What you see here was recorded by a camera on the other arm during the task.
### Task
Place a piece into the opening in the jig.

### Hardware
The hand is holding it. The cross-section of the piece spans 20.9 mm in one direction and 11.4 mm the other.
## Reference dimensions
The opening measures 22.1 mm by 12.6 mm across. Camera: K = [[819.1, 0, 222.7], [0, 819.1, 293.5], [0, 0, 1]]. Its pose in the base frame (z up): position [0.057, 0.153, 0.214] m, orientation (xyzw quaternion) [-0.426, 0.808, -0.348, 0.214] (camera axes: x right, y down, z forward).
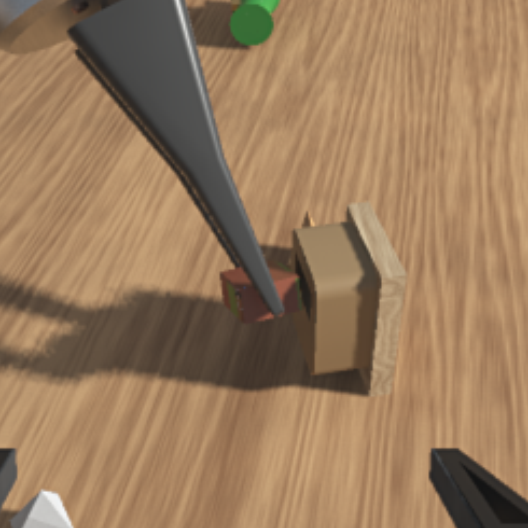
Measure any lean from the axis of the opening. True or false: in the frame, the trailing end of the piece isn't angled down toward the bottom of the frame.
False
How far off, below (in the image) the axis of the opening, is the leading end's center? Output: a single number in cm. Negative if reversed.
-0.14
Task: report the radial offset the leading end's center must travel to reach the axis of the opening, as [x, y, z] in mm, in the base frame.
[0.1, 0.0, -1.9]
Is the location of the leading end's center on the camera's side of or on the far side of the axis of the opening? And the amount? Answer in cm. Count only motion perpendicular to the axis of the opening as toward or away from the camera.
Unclear from this view: somewhere between 1.50 cm to the camera's side and 0.10 cm to the far side. A closer look or another angle would help.
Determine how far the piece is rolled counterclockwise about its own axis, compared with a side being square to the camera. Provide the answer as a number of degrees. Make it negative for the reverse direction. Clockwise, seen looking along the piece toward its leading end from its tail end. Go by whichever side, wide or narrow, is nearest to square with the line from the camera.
-20
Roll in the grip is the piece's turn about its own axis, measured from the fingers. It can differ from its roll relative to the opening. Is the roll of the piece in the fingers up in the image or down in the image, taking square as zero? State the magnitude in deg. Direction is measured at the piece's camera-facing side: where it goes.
Down, 9 deg
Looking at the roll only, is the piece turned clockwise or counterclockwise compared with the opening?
Counterclockwise
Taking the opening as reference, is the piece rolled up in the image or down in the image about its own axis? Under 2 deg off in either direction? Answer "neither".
Up
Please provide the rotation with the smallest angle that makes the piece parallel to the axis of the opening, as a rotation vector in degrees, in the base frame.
[-2, 1, -9]
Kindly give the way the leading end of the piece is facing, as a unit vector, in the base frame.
[-0.25, -0.97, -0.03]
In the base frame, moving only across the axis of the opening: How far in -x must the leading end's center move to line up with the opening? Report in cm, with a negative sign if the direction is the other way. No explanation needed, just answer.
-0.01
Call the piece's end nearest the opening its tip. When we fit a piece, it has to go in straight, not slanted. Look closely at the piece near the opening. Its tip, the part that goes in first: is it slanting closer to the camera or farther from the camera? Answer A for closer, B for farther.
B
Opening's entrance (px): (302, 286)
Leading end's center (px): (290, 283)
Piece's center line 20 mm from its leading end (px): (231, 297)
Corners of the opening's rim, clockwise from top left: (295, 250), (311, 293), (310, 323), (294, 278)
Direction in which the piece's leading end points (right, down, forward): [0.95, -0.22, 0.23]
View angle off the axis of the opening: 79 deg
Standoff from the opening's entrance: 0.42 cm
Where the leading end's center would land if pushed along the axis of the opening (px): (302, 281)
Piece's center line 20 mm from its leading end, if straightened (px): (228, 292)
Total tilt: 10 deg
